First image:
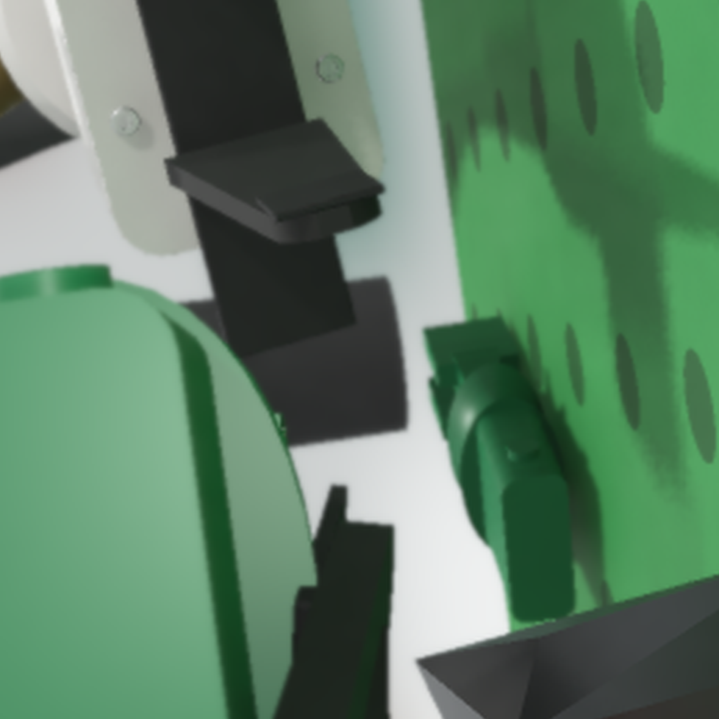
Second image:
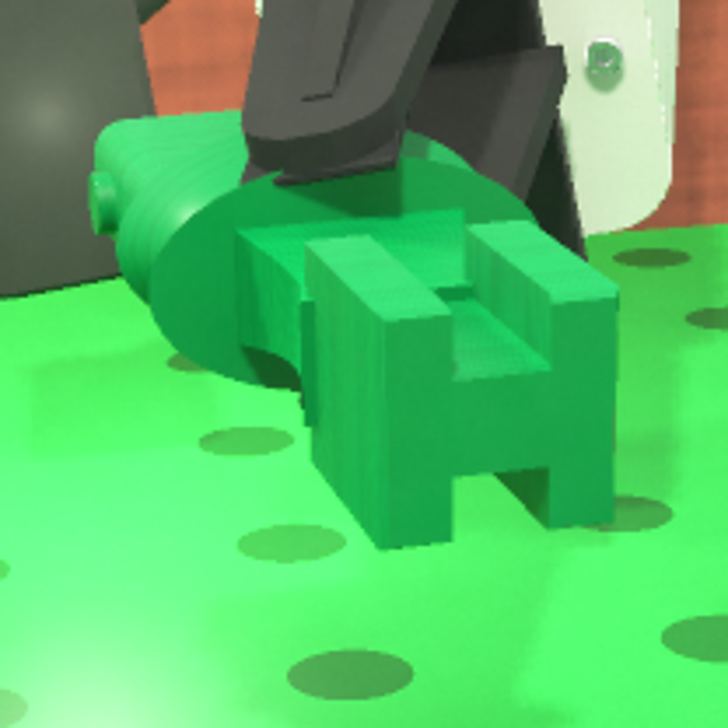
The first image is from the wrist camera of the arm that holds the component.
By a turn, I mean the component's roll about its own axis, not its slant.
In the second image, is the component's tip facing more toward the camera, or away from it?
toward
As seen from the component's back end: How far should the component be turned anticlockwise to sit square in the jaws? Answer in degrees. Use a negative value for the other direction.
-14
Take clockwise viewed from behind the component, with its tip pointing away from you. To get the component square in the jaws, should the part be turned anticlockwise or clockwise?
clockwise
